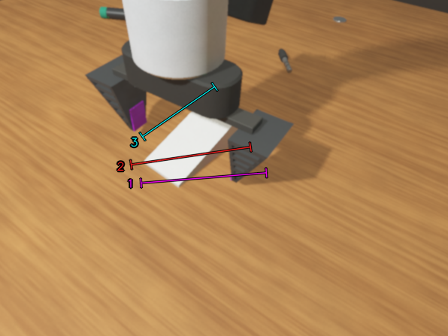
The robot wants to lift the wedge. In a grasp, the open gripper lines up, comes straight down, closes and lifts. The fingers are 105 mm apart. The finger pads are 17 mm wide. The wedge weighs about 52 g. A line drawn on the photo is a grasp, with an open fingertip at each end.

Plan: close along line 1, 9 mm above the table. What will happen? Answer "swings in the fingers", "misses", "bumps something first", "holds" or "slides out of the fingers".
misses
